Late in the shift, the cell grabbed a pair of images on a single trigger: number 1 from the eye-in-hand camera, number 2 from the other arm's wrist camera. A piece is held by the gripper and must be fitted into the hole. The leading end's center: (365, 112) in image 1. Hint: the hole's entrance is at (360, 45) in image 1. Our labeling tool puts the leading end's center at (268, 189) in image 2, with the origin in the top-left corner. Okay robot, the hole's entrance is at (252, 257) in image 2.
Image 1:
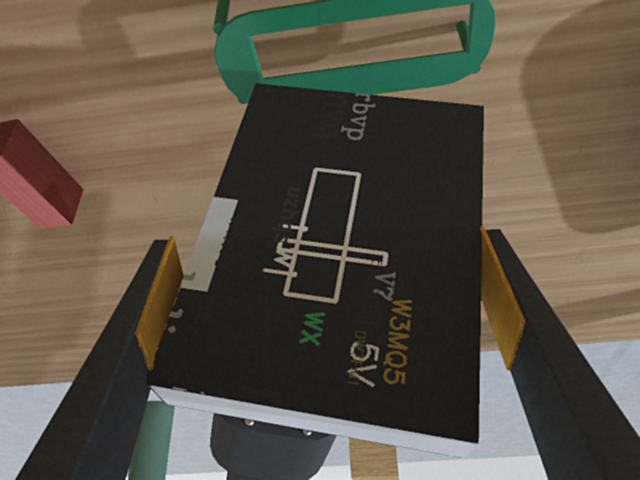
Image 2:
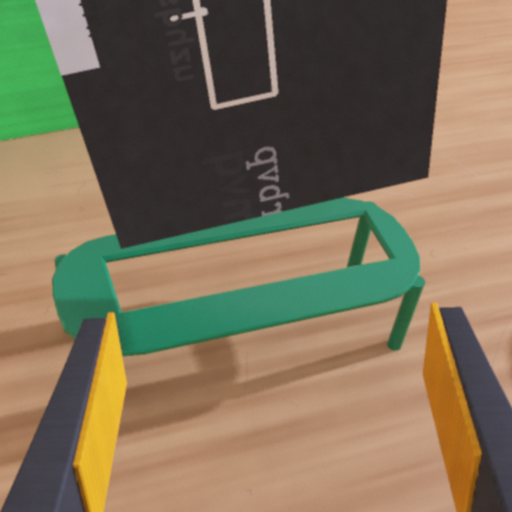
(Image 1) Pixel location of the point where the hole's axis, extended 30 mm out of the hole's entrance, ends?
(366, 95)

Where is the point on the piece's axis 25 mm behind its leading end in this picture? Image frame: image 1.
(356, 163)

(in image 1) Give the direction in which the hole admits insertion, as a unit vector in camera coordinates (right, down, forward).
[-0.02, -0.82, 0.57]

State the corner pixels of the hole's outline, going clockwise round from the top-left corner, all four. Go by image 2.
(105, 258), (364, 212), (391, 256), (122, 309)

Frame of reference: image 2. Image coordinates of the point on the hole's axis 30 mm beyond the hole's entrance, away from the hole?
(262, 178)

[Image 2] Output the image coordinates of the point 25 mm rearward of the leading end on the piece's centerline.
(260, 114)

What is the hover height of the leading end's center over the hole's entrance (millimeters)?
32

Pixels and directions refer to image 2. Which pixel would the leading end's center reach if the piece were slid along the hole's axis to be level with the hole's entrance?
(256, 273)

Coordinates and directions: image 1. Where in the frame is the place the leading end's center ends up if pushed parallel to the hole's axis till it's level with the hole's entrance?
(360, 59)

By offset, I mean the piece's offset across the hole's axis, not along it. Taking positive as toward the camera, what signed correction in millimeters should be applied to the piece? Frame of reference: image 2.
-6 mm

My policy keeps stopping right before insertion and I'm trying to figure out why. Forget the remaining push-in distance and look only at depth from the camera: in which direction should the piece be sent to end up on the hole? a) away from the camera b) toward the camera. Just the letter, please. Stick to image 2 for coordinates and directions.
a

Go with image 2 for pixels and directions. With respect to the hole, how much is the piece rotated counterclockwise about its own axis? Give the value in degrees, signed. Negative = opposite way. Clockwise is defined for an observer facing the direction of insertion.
-6.8

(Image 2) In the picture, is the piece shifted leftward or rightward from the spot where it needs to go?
It's shifted rightward.

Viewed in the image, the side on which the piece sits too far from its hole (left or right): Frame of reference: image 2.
Right

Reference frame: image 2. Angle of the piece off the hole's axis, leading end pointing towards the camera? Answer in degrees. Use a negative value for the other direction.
-5.4

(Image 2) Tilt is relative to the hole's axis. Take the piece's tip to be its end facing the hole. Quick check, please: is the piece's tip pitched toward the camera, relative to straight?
No

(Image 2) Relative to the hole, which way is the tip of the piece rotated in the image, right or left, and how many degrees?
Right, 10.3 degrees

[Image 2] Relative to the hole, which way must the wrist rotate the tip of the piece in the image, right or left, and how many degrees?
Left, 10.3 degrees
